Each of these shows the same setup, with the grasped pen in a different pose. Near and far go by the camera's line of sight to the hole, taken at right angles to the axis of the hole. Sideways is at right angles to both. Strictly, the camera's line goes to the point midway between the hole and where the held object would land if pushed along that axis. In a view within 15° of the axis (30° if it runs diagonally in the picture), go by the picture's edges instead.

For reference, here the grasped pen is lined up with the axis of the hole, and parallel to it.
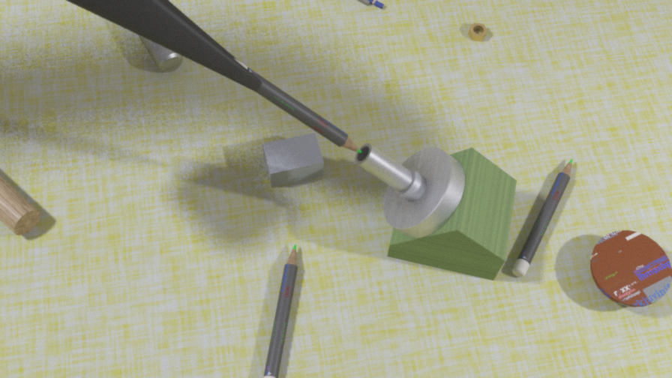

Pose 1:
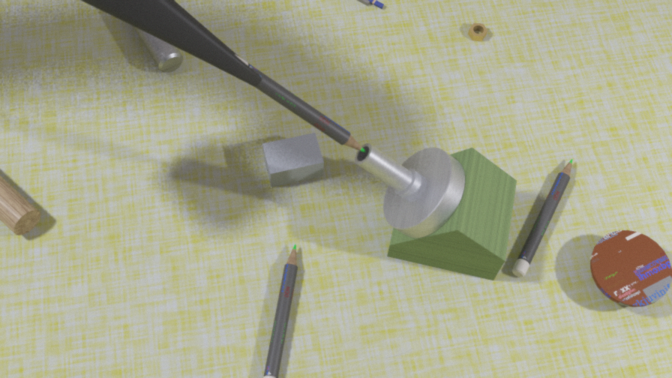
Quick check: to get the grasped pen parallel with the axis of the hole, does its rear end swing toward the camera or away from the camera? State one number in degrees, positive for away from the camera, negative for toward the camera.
-4

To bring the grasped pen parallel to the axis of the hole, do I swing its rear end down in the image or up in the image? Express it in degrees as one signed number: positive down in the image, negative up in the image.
0
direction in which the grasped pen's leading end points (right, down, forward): [0.75, 0.48, 0.45]

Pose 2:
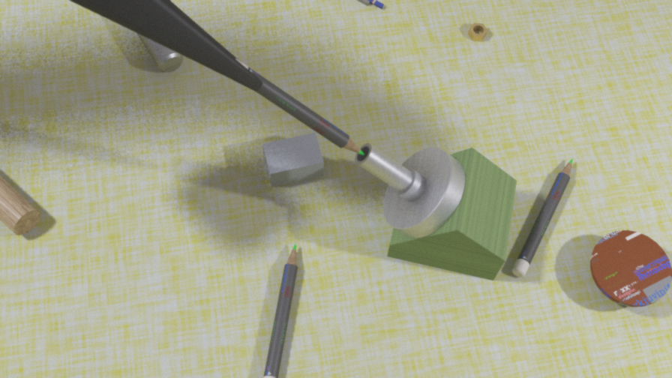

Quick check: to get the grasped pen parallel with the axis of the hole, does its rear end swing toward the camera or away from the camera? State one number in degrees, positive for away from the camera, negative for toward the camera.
0

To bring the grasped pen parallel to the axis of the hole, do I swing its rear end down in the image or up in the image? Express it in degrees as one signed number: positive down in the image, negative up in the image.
0
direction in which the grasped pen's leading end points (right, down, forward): [0.73, 0.46, 0.51]
